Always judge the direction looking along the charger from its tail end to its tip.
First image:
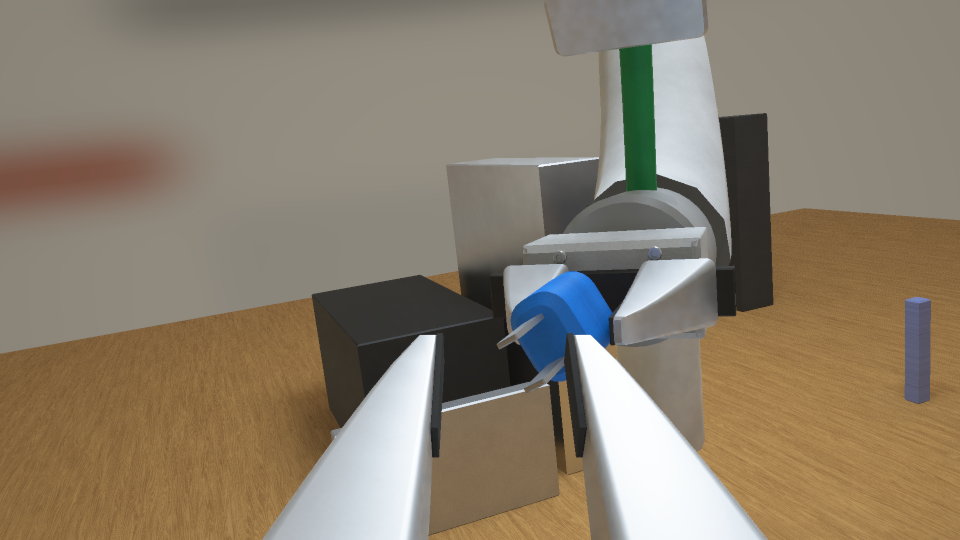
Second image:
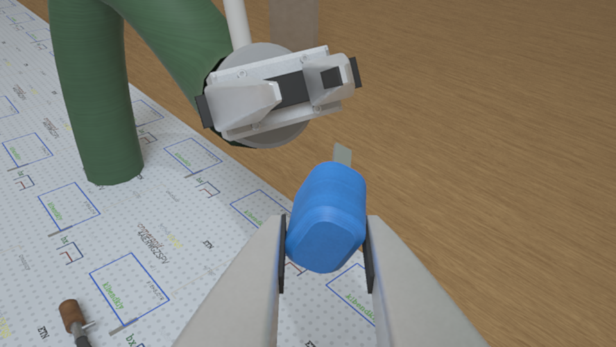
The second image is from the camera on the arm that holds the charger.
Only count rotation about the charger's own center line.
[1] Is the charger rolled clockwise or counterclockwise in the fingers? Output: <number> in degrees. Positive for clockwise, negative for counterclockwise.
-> 28
